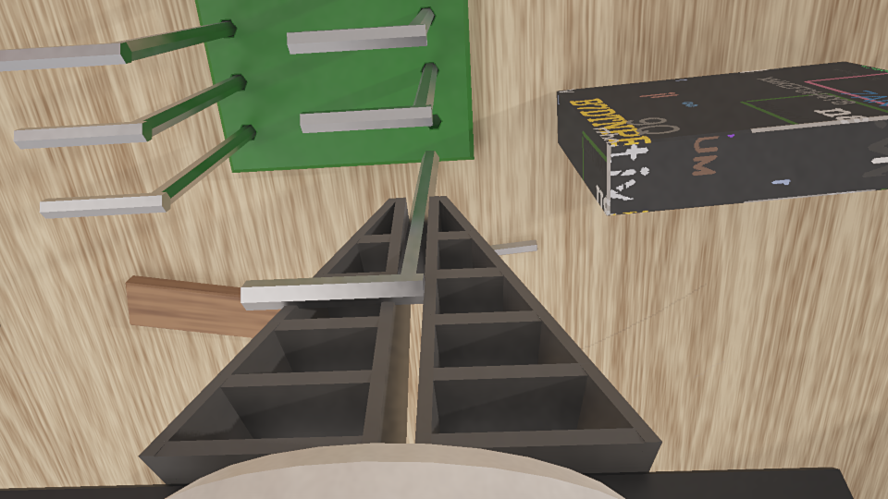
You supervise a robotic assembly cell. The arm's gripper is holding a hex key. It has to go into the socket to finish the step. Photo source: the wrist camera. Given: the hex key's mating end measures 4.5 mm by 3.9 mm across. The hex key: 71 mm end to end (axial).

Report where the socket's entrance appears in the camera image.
(433, 122)

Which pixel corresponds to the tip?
(430, 157)

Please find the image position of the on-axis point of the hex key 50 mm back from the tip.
(417, 236)

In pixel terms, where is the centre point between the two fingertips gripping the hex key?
(420, 221)

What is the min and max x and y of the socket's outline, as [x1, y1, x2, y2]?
[425, 114, 441, 129]

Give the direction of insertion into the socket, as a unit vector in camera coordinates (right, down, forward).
[0.00, -0.41, 0.91]

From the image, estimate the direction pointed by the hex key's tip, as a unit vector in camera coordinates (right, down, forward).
[0.02, -0.41, 0.91]

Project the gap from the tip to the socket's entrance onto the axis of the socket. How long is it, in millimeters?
Hard to tell from nearly end-on: roughly 36 to 56 mm. A side view would help.

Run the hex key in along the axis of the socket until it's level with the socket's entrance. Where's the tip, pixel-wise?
(434, 123)

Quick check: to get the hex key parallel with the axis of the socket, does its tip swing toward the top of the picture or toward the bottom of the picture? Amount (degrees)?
down, 0.1 degrees

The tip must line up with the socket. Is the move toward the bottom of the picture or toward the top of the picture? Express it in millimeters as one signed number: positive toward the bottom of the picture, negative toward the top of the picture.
-0.6

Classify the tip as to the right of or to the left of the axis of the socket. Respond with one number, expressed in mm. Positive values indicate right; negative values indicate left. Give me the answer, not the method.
+0.2

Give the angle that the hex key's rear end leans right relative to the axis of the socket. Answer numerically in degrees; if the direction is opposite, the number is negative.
-1.1

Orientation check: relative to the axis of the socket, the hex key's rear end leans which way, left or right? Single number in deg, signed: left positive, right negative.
+1.1
